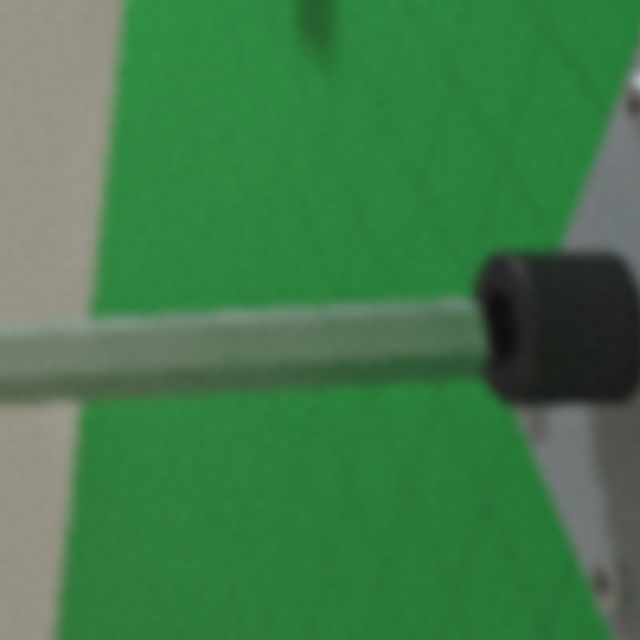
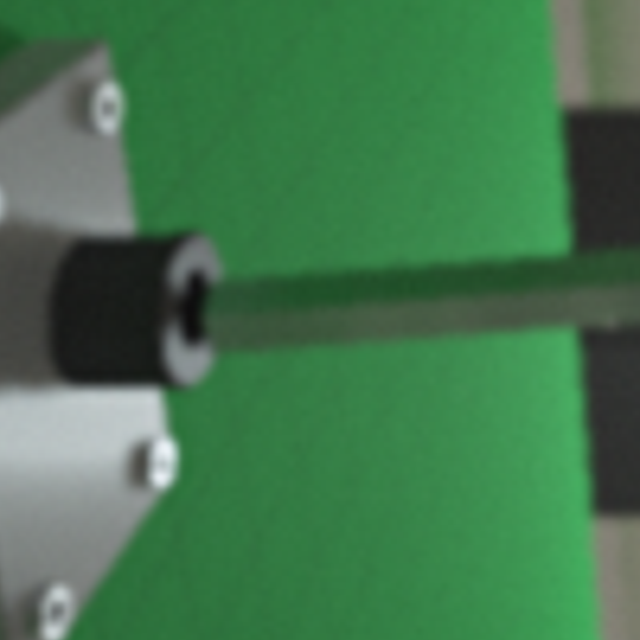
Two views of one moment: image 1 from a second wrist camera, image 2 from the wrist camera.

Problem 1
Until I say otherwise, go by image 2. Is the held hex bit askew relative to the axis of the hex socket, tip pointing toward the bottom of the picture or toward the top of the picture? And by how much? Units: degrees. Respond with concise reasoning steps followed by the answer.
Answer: Tip at (216, 317)
30 mm back along its center line: (513, 295)
If it were straight, that would be at (515, 315)
The difference has a component of 19.7 px toward the top of the picture
At about 10.13 px/mm, that's 19.7 / 10.13 = 1.9 mm
Its tail end leans asin(1.9 / 30) = 4° that way, so its tip points toward the bottom of the picture
Answer: Down, 4°

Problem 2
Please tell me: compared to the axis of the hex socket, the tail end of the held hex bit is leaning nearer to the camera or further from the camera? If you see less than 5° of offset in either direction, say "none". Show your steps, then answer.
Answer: If it were straight, the held hex bit would be seen about 69° from end-on
It's seen about 67° from end-on
Its tail end leans 69 - 67 = 2° nearer to the camera, so its tip points further from the camera
Answer: none
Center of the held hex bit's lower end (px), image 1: (478, 338)
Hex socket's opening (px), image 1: (500, 328)
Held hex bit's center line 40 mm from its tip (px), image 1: (73, 360)
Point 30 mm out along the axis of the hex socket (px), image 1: (200, 330)
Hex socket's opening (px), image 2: (194, 309)
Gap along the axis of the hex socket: 2.7 mm
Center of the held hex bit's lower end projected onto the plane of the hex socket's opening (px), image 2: (189, 317)
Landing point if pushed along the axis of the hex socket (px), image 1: (505, 338)

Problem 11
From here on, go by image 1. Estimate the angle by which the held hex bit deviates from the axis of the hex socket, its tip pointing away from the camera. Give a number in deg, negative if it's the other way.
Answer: -3

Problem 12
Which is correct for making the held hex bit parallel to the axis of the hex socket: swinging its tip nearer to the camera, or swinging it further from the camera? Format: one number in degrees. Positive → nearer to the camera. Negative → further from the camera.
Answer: -3
